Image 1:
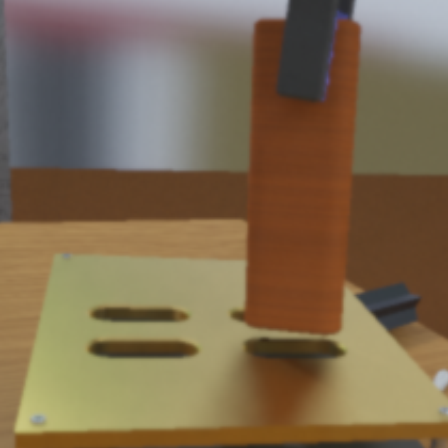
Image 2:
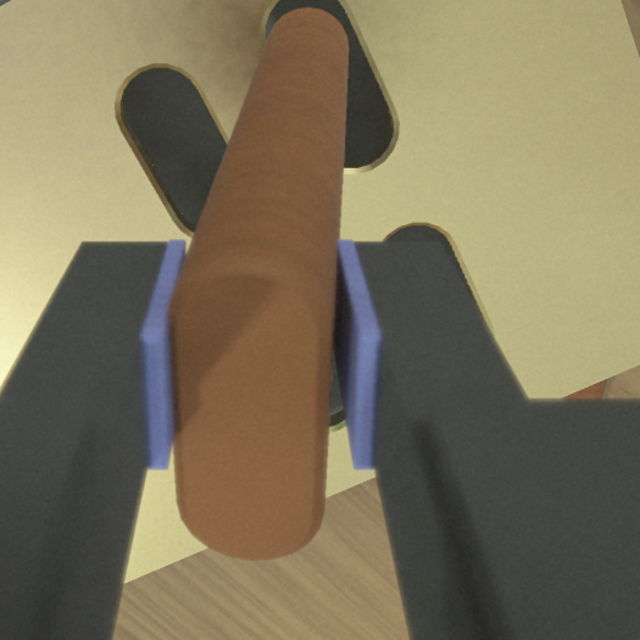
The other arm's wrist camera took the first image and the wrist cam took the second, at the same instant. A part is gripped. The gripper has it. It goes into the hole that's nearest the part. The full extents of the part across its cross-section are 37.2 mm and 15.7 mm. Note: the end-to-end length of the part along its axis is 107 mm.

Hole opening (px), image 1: (295, 347)
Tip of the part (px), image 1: (292, 328)
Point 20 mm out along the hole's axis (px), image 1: (301, 296)
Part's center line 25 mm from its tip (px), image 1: (295, 262)
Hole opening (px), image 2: (331, 83)
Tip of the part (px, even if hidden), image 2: (306, 103)
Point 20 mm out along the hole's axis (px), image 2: (340, 104)
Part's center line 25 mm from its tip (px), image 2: (298, 146)
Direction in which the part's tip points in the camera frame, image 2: [0.10, -0.49, 0.86]
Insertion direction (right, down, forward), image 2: [-0.02, -0.42, 0.91]
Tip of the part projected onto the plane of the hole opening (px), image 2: (305, 97)
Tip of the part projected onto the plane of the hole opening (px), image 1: (291, 341)
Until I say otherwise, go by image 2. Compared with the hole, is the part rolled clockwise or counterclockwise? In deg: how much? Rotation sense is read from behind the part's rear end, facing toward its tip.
27 deg clockwise
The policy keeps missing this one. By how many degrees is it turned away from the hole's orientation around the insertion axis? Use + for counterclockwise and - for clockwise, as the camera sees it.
-27°
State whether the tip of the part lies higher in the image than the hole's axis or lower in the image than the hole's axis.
Lower
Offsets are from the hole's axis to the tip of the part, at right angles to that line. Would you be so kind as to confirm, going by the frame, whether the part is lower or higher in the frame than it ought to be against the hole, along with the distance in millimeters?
Lower, 3 mm
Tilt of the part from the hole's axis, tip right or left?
Right
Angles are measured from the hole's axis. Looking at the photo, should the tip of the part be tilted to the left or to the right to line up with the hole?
To the left.
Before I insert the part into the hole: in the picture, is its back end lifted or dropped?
Dropped
